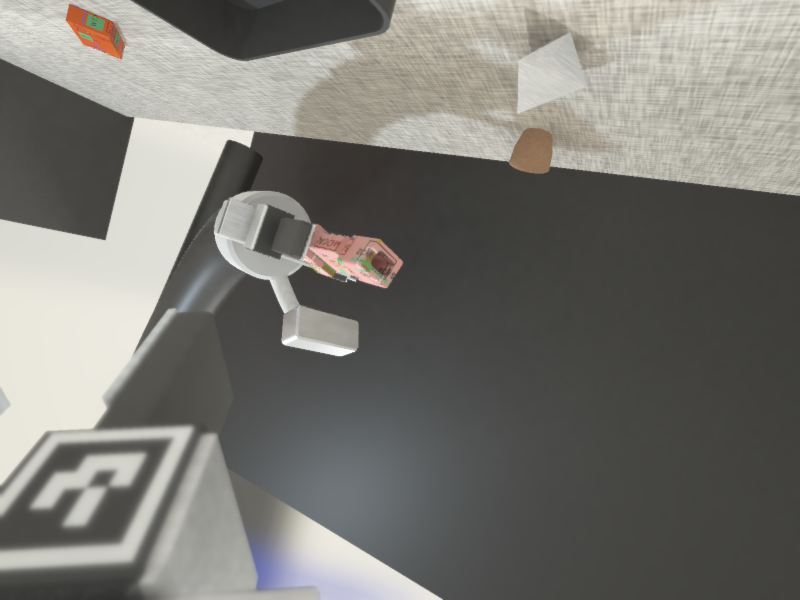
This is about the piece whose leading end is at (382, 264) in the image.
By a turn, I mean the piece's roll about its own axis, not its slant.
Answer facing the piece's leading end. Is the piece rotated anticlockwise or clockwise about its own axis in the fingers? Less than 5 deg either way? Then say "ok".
clockwise
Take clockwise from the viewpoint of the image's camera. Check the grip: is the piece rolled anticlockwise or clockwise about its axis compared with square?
clockwise
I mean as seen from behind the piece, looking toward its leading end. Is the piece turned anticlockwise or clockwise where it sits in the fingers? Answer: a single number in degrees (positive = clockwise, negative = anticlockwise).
-18
